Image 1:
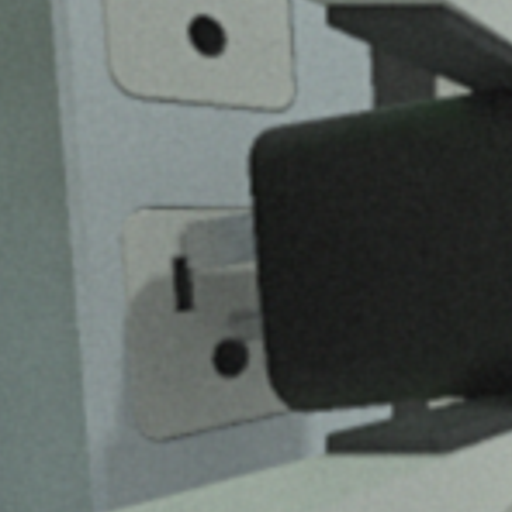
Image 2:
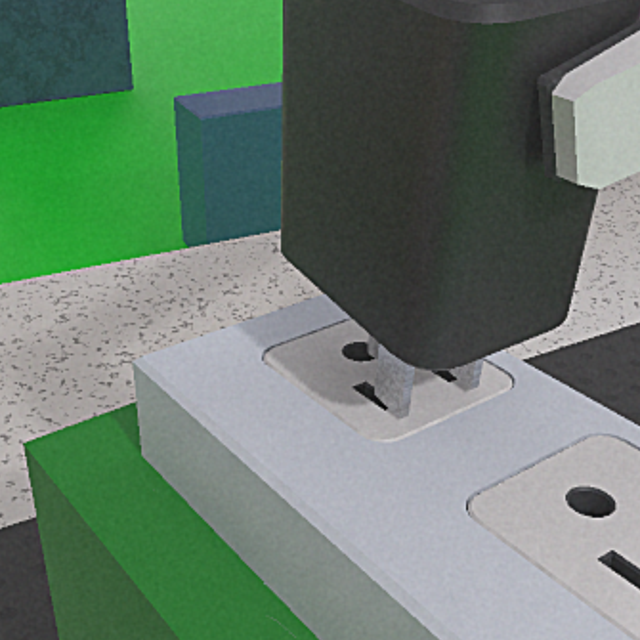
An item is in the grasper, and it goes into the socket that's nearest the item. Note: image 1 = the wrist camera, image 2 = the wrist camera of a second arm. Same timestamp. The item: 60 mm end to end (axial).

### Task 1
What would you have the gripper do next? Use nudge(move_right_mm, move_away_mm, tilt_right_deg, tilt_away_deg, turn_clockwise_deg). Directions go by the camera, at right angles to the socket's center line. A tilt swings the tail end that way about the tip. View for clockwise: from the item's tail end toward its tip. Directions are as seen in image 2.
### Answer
nudge(-3.1, 3.4, -2, 7, -5)
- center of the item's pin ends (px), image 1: (233, 284)
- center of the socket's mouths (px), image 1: (228, 316)
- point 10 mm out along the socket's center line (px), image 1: (284, 317)
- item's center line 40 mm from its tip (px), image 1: (483, 251)
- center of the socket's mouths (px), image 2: (385, 367)
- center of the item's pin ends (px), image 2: (405, 373)
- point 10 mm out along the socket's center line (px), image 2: (388, 310)
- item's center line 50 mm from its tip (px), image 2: (445, 40)
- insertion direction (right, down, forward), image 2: [0.02, 0.84, 0.54]
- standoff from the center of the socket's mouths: 1.3 mm
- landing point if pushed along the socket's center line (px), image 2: (404, 380)
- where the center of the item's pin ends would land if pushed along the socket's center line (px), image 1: (226, 284)
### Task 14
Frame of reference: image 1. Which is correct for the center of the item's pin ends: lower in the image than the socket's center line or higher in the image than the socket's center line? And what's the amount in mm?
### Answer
higher, 4.6 mm
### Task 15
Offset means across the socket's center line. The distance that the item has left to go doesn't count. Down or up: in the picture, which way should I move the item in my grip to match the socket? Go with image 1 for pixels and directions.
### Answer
down
